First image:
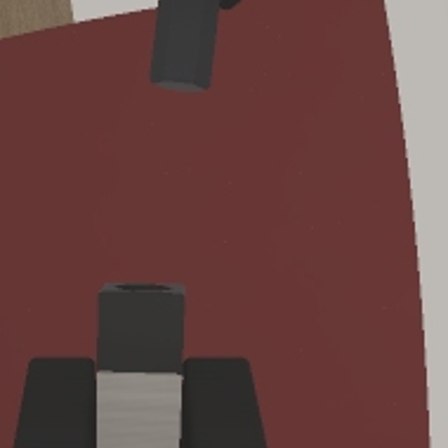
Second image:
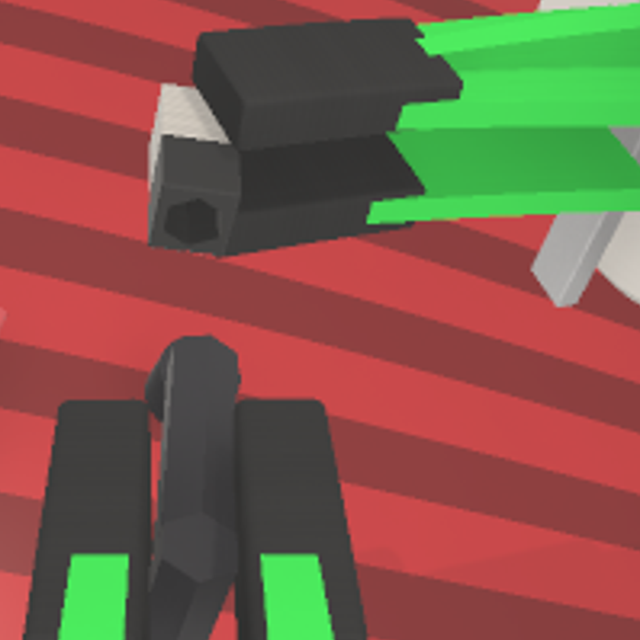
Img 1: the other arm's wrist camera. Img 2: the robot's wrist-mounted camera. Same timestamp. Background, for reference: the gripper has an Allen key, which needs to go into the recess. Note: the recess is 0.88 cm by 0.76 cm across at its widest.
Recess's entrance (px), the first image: (143, 287)
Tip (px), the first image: (179, 86)
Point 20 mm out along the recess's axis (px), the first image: (146, 145)
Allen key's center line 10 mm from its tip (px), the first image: (187, 19)
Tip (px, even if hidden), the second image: (202, 357)
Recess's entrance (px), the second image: (193, 222)
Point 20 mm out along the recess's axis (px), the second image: (195, 329)
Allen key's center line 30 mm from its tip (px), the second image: (191, 564)
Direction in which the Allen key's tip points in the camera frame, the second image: [0.07, -0.78, 0.63]
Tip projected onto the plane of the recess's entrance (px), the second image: (198, 198)
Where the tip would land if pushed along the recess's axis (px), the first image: (174, 288)
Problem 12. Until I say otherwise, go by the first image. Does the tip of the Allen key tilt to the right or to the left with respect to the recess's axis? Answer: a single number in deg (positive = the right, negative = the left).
-5
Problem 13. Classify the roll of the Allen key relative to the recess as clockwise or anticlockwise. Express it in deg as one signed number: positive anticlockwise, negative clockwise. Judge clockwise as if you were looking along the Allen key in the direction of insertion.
-1
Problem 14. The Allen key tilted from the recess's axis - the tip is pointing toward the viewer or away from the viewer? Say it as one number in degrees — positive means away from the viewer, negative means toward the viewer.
-4
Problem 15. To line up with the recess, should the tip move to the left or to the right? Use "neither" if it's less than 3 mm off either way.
Left
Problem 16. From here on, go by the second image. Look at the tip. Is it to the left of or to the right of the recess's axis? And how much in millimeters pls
Right, 0.7 mm
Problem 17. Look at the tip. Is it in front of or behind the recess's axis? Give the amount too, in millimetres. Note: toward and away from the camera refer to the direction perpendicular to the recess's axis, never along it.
In front, 4.3 mm
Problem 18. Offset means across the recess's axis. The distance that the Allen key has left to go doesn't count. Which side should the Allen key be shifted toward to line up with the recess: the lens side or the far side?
the far side
